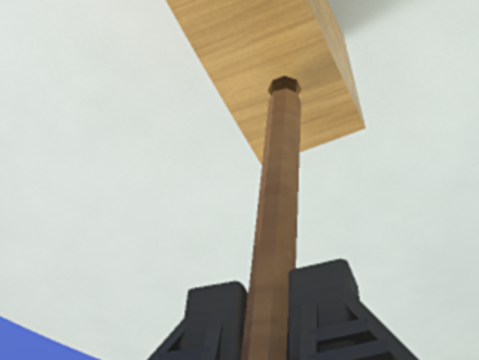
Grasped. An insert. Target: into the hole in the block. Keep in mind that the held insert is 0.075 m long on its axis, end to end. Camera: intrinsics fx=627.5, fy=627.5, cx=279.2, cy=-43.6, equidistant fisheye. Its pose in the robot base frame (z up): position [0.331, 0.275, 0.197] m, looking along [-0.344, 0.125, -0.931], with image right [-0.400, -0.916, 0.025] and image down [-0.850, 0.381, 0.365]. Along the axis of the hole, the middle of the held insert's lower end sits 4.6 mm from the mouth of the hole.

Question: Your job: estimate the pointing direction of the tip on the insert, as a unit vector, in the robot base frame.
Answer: [-0.03, -0.07, -1.00]

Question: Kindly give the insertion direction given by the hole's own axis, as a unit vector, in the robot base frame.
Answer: [0.00, 0.00, -1.00]

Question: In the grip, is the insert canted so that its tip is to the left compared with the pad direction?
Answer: No

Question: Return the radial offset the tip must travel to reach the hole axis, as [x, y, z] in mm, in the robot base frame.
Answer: [0.0, -0.1, 0.0]

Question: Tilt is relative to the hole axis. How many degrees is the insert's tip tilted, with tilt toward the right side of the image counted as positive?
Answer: 4°

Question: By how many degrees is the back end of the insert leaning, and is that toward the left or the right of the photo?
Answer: 4°, toward the left.
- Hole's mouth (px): [284, 89]
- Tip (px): [285, 101]
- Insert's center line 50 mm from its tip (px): [272, 278]
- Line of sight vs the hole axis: 34 degrees
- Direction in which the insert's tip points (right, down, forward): [0.05, -0.37, 0.93]
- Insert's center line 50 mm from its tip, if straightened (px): [295, 278]
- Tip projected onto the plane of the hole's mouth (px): [284, 89]
